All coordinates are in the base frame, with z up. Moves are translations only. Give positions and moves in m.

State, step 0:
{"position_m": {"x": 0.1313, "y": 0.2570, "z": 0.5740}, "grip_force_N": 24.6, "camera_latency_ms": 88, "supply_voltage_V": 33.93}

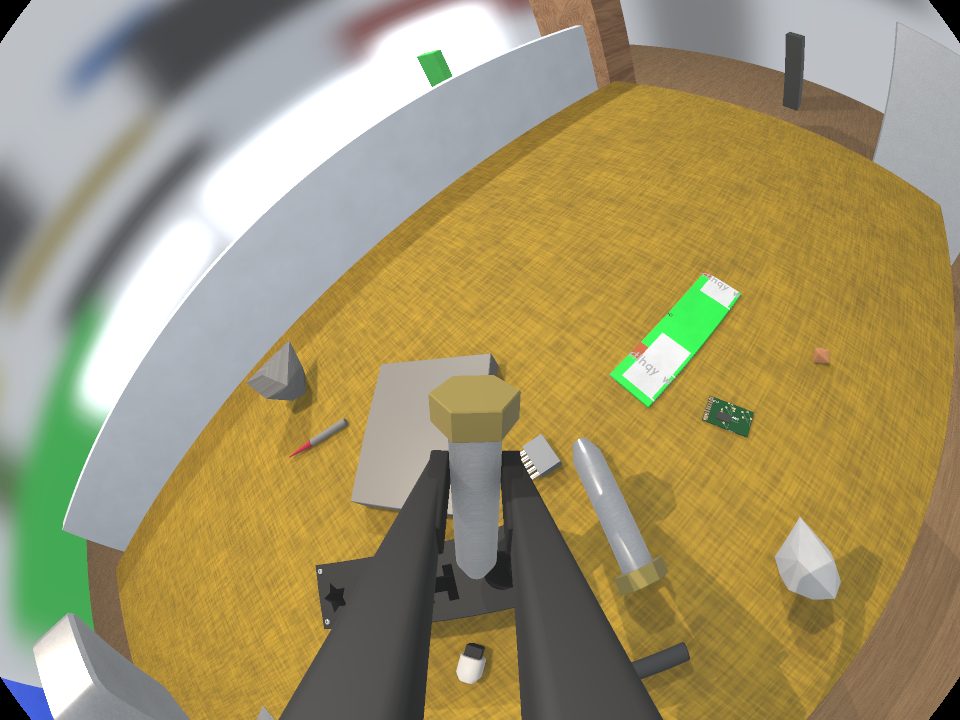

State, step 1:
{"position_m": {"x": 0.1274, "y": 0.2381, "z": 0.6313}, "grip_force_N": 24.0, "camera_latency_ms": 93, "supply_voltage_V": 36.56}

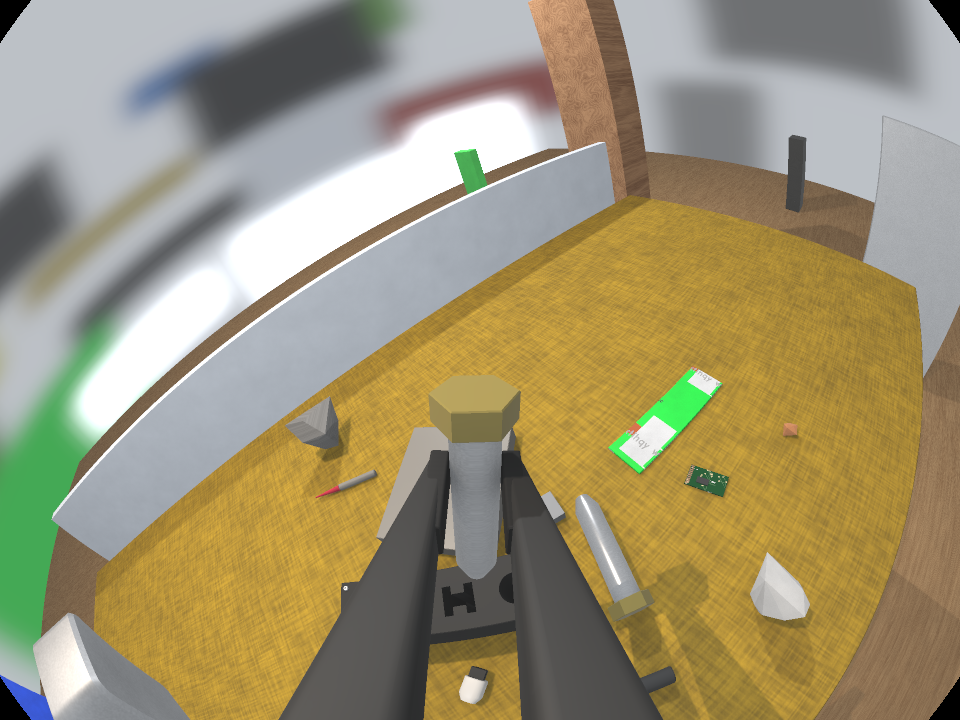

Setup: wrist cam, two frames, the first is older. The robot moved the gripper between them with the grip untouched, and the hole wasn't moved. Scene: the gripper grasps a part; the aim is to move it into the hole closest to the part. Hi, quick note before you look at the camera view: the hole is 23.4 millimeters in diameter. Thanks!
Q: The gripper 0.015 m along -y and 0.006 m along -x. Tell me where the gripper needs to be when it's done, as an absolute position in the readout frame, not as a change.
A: {"x": 0.1214, "y": 0.2231, "z": 0.6313}
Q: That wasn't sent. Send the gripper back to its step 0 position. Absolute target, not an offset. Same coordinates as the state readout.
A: {"x": 0.1313, "y": 0.2570, "z": 0.5740}
